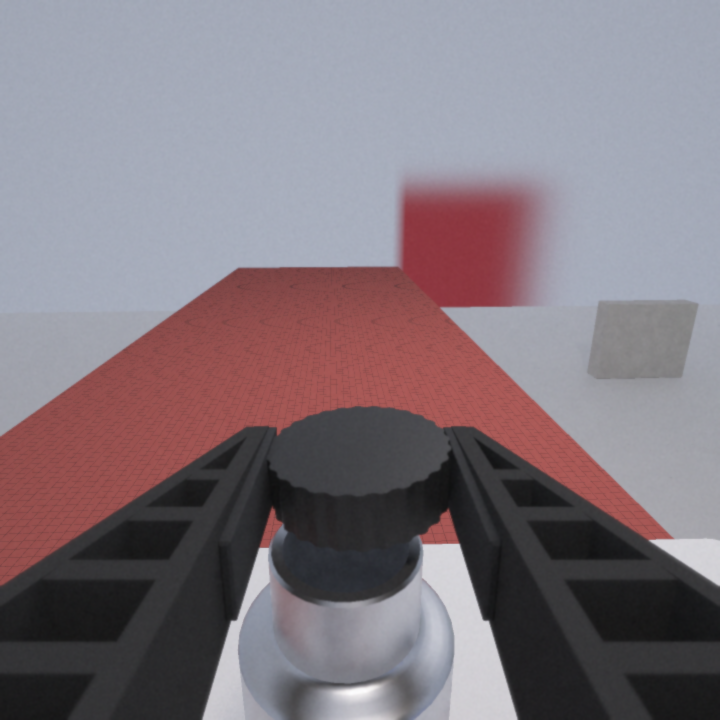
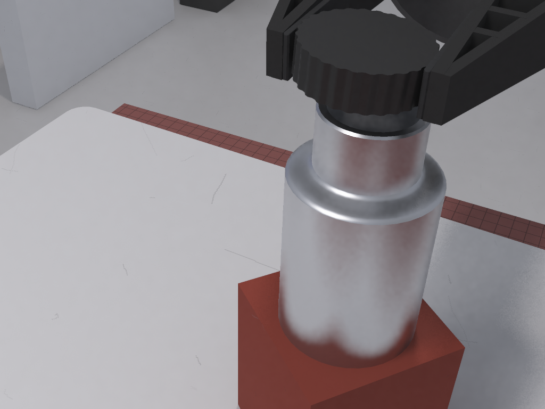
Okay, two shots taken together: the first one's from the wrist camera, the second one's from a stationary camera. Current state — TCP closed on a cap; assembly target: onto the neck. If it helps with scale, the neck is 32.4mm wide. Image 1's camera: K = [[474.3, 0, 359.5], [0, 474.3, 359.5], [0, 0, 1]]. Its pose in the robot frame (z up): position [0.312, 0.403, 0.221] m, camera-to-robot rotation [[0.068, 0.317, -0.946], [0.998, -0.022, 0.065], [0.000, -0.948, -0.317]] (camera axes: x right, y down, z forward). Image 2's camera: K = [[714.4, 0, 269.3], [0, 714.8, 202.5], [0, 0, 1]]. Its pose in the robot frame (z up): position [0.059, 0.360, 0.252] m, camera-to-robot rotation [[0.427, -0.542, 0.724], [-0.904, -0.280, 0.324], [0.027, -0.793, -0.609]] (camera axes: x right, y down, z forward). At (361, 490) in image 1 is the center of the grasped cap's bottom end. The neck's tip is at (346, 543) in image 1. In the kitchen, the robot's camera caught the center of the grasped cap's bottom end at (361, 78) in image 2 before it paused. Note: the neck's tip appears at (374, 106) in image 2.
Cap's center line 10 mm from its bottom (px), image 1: (358, 448)
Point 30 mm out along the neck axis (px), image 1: (344, 413)
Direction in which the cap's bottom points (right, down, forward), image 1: [0.05, 0.95, 0.31]
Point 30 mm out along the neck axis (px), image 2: (387, 2)
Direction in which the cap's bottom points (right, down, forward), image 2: [-0.07, 0.77, 0.63]
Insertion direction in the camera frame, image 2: [-0.03, 0.79, 0.61]
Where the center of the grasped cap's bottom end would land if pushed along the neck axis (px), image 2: (357, 110)
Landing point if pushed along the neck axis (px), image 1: (361, 529)

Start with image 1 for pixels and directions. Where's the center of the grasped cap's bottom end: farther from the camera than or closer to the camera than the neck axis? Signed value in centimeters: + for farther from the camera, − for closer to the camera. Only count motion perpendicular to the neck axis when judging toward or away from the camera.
0.43

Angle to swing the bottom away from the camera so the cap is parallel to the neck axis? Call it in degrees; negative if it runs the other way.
0

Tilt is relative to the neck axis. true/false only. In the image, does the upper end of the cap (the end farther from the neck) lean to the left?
true

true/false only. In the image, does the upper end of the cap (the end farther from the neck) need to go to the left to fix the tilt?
false

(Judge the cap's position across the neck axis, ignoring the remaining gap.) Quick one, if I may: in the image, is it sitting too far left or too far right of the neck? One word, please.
right
